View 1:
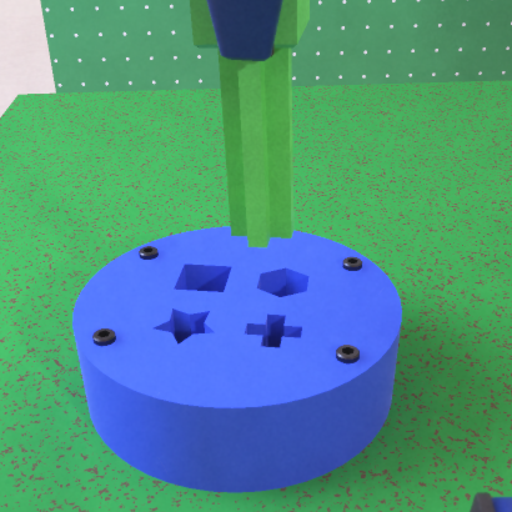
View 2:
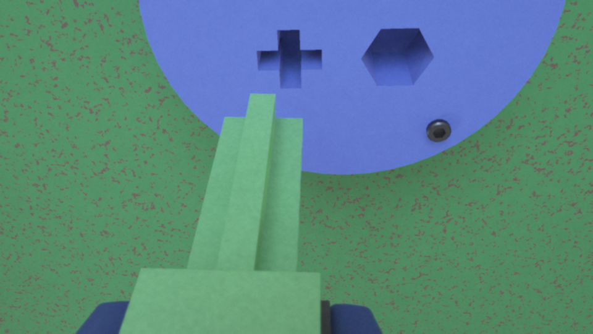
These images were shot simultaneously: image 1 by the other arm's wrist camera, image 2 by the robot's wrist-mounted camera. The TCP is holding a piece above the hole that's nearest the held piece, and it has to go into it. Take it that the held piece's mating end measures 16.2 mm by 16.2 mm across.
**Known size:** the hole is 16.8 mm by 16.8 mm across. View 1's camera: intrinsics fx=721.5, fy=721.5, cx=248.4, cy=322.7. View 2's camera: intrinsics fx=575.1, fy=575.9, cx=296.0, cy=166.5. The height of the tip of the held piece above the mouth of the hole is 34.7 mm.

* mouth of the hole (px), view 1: [273, 330]
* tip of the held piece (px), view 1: [262, 232]
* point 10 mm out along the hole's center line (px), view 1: [273, 302]
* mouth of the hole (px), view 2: [289, 60]
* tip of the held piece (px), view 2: [264, 127]
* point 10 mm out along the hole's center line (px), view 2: [288, 79]
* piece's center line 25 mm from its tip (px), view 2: [253, 204]
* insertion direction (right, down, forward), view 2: [0.02, -0.61, 0.79]
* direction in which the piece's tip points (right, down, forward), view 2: [0.03, -0.59, 0.81]
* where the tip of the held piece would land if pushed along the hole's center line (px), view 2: [273, 52]
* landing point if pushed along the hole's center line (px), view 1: [263, 338]

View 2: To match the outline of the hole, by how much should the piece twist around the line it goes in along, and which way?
Anticlockwise, 2.1°.

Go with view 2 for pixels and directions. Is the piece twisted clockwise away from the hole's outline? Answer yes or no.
Yes

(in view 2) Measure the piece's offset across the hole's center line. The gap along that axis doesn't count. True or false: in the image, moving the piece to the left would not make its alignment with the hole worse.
False

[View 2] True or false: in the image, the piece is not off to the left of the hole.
False

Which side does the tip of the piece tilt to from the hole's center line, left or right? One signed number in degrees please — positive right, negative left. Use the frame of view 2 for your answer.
0.7

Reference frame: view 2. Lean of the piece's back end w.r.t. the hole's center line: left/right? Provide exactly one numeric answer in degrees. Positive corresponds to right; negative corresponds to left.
-0.7

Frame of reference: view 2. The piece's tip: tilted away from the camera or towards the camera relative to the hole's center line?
away

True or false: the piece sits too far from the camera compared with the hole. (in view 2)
False

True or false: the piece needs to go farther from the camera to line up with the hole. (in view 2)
True
